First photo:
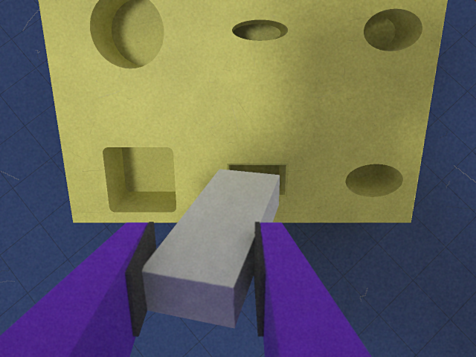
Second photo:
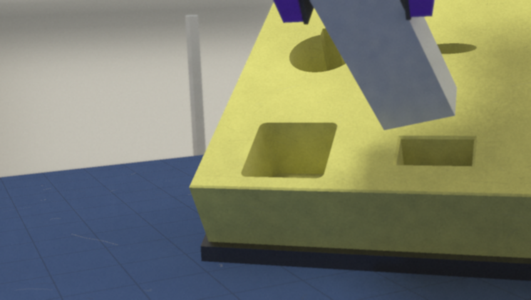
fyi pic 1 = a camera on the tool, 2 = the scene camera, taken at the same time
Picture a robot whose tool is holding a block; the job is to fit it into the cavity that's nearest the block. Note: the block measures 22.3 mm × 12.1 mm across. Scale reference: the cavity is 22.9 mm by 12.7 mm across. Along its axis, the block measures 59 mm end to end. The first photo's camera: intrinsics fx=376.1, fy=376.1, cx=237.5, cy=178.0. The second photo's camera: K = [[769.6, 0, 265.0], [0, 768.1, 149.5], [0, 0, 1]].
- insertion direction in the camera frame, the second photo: [0.20, 0.75, 0.63]
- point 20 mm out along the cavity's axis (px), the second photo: [430, 99]
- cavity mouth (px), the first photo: [257, 180]

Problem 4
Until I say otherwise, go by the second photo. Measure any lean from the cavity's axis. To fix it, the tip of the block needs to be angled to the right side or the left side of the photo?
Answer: It needs to be angled to the left side.

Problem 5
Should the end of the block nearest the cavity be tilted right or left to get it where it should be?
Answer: left
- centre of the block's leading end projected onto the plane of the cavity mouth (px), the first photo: [248, 174]
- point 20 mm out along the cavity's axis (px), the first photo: [260, 199]

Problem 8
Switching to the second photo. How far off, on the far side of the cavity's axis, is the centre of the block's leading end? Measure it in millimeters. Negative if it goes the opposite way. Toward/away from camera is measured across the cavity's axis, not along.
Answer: 3.1

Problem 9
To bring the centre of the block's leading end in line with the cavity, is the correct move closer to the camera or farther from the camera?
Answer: closer
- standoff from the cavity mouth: 14.2 mm
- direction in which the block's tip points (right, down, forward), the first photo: [0.27, -0.42, 0.87]
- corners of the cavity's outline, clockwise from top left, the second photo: [400, 137], [474, 137], [472, 164], [395, 163]
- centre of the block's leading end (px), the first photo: [249, 186]
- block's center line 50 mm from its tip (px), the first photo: [201, 274]
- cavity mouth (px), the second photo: [435, 150]

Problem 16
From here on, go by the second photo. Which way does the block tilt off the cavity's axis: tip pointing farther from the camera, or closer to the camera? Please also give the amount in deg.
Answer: farther, 4.3°

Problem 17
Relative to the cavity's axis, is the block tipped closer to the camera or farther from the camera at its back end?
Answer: closer
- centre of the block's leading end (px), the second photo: [420, 109]
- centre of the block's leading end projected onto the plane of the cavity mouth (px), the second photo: [423, 144]

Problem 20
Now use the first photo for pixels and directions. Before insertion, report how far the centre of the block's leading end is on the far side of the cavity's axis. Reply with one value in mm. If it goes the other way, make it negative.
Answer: -3.0
